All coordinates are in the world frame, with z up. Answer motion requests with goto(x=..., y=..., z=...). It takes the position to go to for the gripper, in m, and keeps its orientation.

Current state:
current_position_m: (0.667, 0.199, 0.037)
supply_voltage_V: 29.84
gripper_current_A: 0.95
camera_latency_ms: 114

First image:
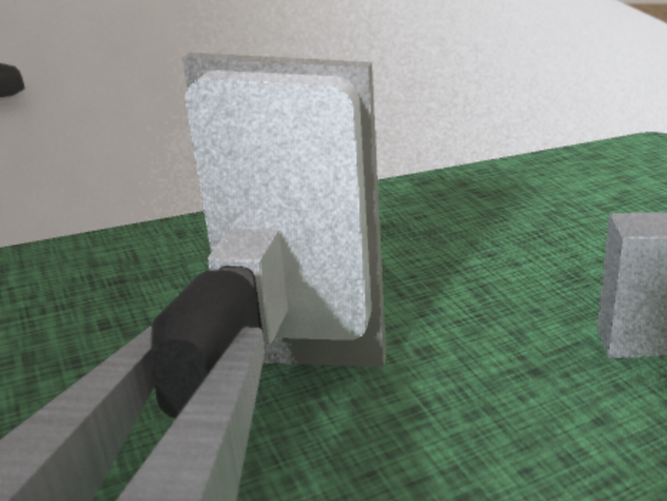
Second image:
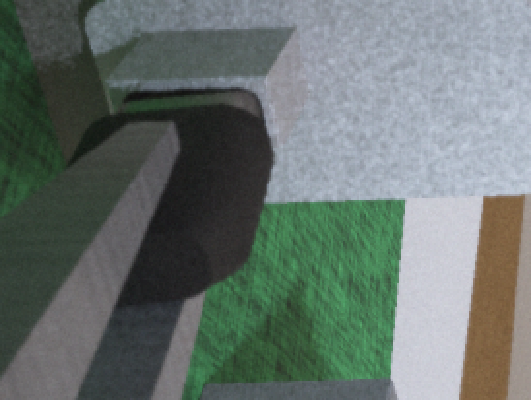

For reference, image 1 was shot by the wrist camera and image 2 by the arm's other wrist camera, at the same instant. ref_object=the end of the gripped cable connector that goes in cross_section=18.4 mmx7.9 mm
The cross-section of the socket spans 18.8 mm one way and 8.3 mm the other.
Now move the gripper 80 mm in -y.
goto(x=0.667, y=0.119, z=0.037)
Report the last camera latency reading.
114 ms
